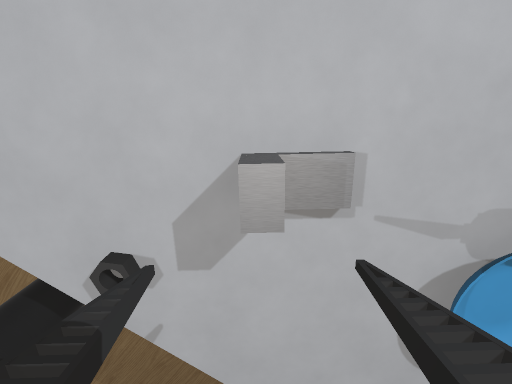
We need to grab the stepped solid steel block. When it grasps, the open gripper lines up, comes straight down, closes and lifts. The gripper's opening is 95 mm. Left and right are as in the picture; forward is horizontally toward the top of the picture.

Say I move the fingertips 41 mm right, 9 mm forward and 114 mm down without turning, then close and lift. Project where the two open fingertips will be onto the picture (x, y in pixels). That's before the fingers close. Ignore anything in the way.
(246, 188) and (350, 186)

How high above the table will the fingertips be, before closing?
22 mm

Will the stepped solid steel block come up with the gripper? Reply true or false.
false
